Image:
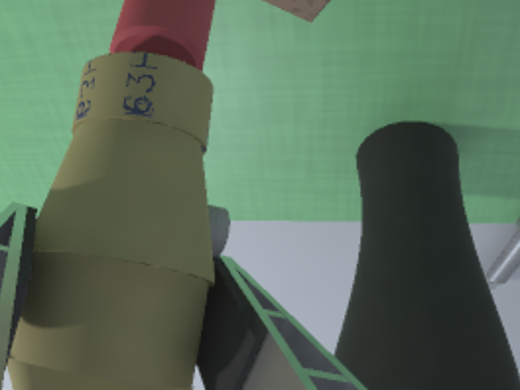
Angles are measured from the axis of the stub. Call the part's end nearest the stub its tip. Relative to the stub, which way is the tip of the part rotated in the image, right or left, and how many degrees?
Left, 6 degrees
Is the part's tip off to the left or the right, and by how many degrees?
The left, 6°
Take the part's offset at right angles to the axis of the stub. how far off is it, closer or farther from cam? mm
farther, 2 mm
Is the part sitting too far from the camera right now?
Yes
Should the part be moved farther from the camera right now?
No
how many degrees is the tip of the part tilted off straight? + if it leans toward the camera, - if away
+14°
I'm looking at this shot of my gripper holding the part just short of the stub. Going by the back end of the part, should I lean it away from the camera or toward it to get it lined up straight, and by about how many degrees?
Toward the camera, 14°
